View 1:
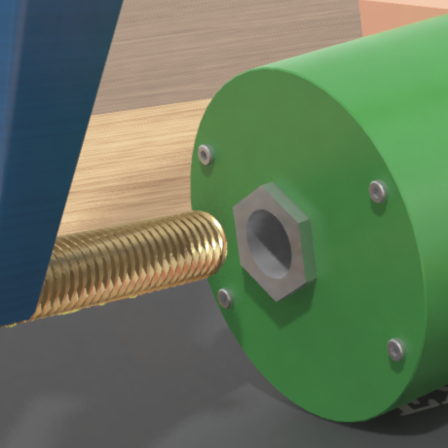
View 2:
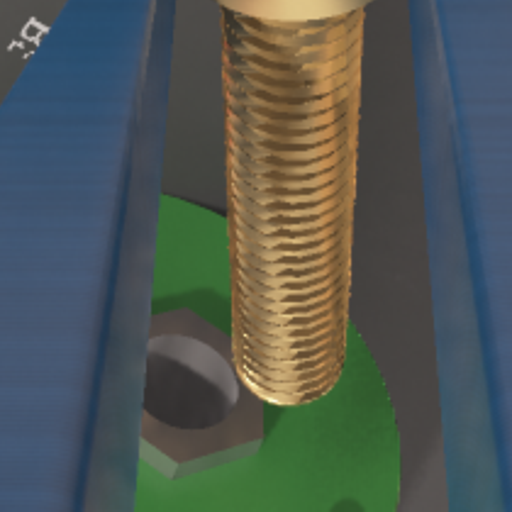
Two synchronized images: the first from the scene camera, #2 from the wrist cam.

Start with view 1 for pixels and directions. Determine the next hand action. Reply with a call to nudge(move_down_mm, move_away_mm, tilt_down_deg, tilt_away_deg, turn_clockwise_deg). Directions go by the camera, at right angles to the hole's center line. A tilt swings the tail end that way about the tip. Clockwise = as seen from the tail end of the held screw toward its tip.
nudge(6.5, -14.9, 4, 21, 0)
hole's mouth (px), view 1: [268, 244]
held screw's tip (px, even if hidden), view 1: [201, 244]
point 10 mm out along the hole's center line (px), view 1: [240, 254]
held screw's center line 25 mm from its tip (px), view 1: [145, 256]
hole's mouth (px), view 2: [182, 380]
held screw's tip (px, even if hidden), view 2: [289, 356]
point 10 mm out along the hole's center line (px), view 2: [198, 341]
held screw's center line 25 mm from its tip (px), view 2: [290, 271]
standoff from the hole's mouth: 11.7 mm
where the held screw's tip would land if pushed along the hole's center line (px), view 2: [269, 401]
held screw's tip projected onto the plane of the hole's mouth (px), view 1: [233, 232]
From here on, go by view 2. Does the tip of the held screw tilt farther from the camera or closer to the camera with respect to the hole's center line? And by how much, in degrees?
16° farther
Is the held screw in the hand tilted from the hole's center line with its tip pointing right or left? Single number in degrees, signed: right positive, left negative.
13
